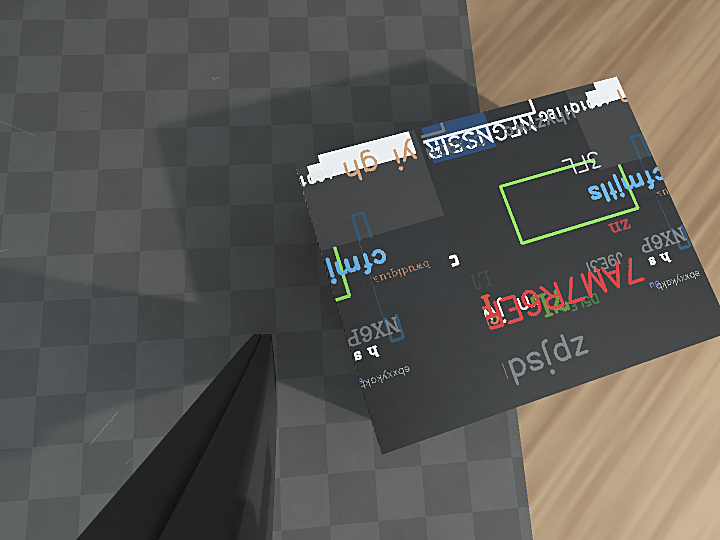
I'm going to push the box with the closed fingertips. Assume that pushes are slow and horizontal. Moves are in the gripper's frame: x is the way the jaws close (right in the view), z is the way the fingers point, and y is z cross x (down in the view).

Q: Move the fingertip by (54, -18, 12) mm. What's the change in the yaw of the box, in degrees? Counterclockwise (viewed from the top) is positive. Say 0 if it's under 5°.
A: 0

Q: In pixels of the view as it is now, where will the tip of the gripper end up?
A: (428, 284)

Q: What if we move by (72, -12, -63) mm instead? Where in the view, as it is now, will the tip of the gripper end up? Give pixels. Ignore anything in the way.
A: (640, 538)
